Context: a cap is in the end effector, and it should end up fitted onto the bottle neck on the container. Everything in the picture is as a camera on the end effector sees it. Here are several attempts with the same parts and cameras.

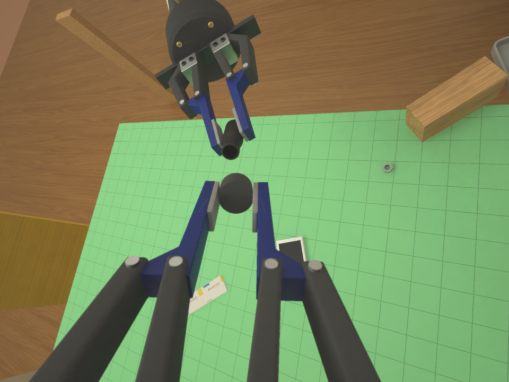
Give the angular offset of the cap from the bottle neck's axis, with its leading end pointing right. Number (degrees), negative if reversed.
-1.2

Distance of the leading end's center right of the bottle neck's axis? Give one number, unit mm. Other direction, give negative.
7.0

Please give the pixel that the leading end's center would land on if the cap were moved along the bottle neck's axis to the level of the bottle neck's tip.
[240, 152]

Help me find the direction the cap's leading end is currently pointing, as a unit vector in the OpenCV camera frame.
[-0.04, -0.36, 0.93]

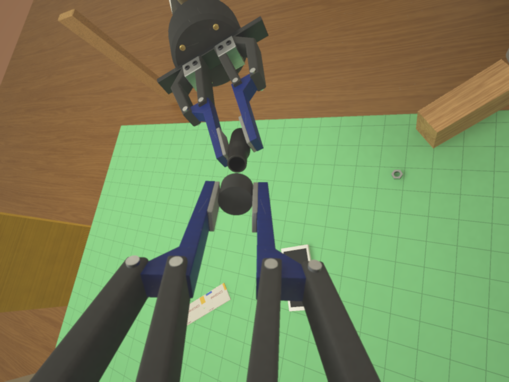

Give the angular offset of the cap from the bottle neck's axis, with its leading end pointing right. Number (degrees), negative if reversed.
-0.5

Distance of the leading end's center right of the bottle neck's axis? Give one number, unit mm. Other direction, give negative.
2.0

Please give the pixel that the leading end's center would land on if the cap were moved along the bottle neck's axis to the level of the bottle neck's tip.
[240, 162]

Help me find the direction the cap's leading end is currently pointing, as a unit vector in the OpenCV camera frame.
[0.01, -0.54, 0.84]

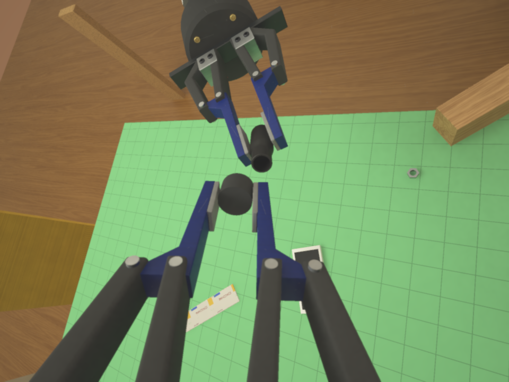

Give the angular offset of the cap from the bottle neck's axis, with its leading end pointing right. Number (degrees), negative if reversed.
2.9

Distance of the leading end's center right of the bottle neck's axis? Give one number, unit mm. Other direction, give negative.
-12.6

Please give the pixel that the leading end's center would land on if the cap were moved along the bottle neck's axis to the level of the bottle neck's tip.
[240, 170]

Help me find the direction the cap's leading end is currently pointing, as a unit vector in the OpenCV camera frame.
[0.07, -0.54, 0.84]

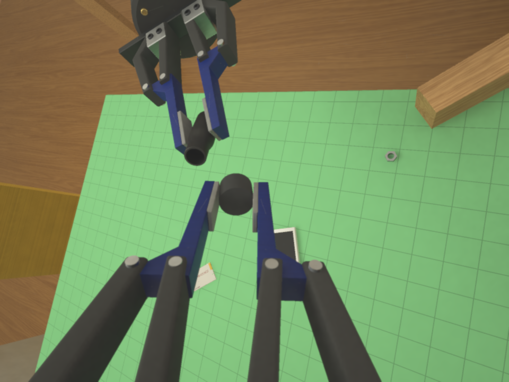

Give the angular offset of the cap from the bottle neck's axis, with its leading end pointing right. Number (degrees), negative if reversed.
-5.3

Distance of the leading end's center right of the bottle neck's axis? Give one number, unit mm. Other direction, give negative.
25.4

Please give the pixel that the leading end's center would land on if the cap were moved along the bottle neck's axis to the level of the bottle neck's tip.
[237, 174]

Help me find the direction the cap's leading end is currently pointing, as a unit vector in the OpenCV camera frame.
[-0.08, -0.57, 0.82]

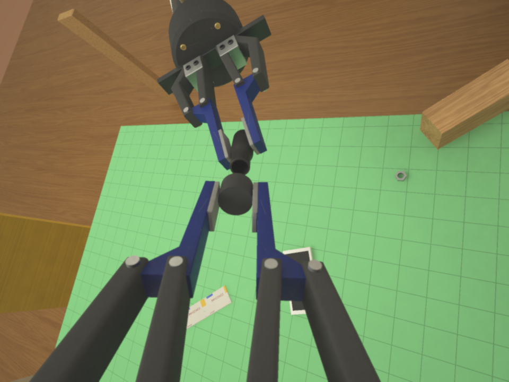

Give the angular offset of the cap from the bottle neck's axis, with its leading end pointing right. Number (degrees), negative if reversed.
0.0

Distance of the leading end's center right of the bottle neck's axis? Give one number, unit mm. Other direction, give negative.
0.0

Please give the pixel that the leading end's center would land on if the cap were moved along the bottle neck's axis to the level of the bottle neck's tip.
[239, 167]

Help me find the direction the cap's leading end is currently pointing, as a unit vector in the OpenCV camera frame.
[0.02, -0.54, 0.84]

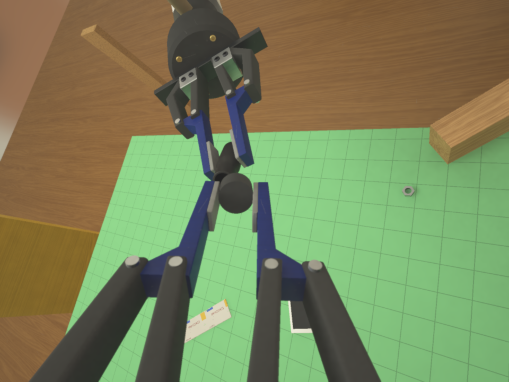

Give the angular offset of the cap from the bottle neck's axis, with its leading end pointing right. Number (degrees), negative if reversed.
-4.4

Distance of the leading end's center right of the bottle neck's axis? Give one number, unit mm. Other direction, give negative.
8.3

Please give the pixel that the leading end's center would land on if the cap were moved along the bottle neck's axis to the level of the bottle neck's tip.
[238, 177]

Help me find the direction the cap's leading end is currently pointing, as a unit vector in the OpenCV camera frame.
[-0.06, -0.36, 0.93]

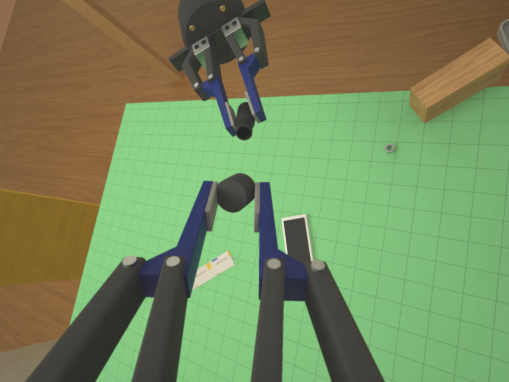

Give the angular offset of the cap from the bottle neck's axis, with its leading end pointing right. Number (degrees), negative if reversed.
22.5

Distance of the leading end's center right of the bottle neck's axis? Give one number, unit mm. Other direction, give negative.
2.4

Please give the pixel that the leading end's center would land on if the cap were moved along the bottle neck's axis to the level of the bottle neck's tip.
[247, 133]

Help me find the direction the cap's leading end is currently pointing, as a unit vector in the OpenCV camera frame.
[0.37, -0.28, 0.89]
